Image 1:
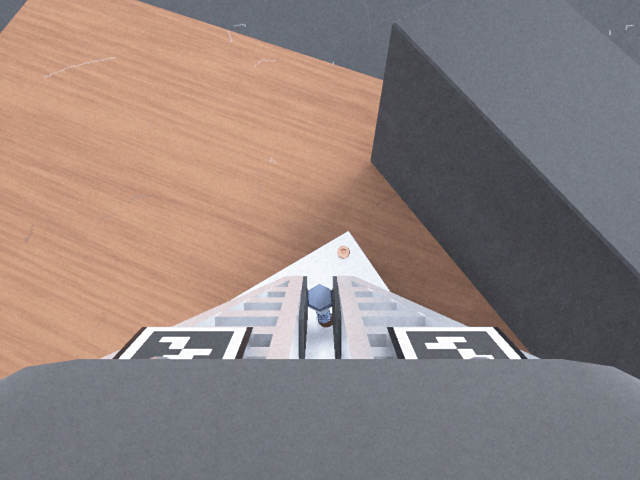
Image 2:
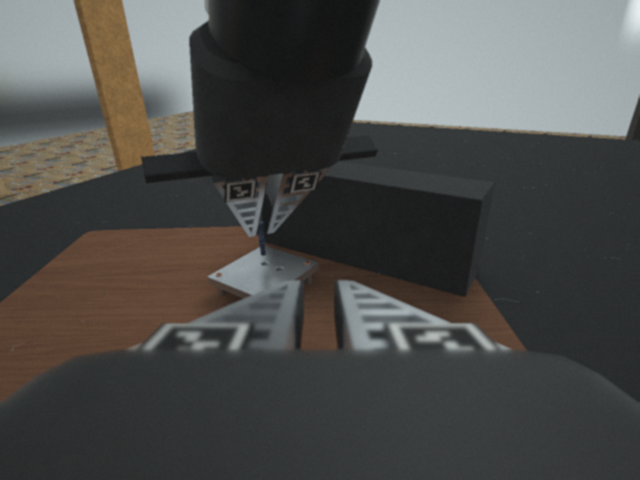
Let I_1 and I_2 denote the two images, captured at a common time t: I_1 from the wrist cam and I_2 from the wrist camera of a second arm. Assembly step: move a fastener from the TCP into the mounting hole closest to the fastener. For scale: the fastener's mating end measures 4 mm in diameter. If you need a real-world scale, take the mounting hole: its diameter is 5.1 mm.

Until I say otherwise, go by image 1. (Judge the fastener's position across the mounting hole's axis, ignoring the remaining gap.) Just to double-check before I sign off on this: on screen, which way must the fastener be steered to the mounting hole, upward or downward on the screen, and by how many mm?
Upward, 0.8 mm

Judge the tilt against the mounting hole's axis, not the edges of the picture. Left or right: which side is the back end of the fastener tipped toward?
Left

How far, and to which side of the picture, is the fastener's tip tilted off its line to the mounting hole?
2° to the right

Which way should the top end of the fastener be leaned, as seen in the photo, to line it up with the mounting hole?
Right
